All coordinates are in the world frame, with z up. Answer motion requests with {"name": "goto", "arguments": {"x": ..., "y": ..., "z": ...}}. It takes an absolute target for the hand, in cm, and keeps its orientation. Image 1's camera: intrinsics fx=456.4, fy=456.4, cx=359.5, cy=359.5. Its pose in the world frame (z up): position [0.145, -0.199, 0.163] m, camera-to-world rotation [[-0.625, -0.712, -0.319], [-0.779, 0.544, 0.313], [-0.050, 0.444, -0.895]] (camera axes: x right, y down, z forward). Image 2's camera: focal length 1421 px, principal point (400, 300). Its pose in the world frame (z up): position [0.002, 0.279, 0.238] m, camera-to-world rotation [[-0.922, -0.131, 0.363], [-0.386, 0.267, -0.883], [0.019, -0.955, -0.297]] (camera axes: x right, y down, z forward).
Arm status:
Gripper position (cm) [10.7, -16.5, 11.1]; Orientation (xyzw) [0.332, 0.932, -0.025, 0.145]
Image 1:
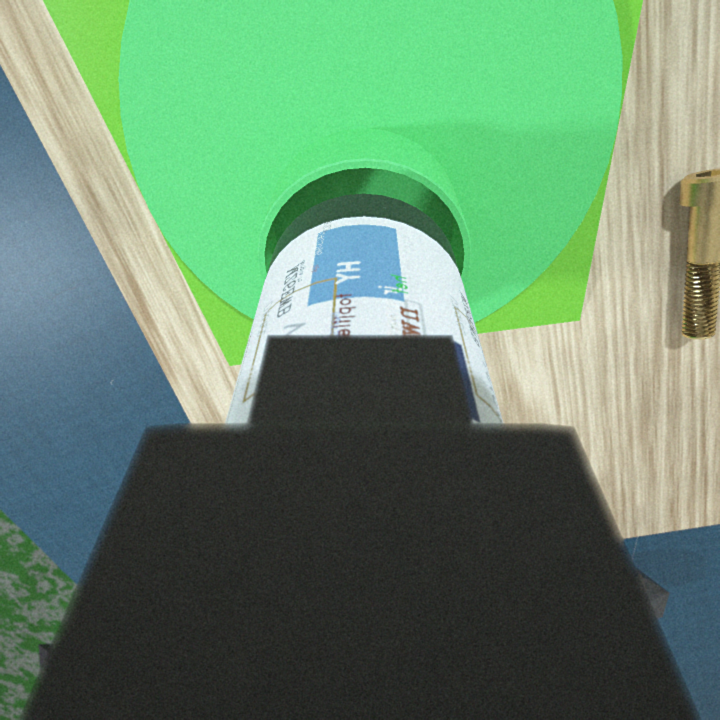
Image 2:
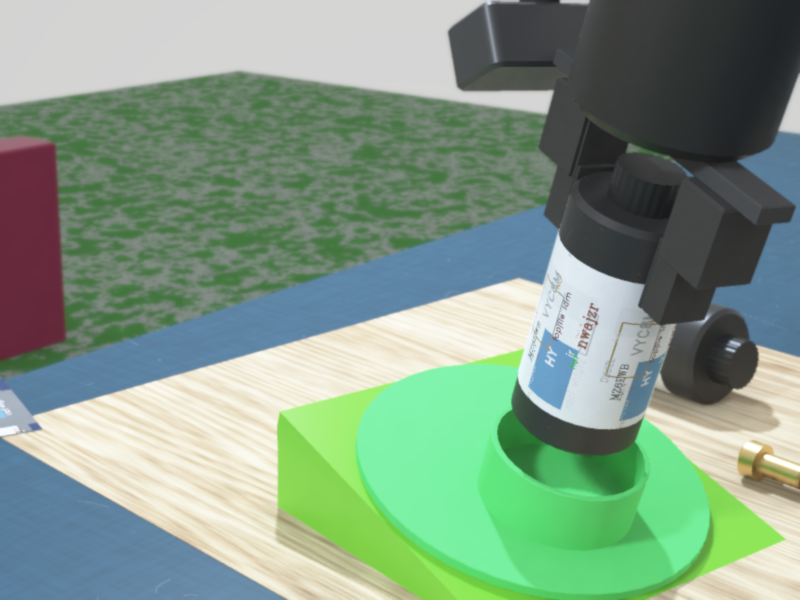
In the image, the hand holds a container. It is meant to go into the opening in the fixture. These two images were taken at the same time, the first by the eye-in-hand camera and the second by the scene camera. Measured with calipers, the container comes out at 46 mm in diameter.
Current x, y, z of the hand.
[10.7, -16.5, 11.1]
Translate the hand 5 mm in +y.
{"name": "goto", "arguments": {"x": 10.7, "y": -16.0, "z": 11.1}}
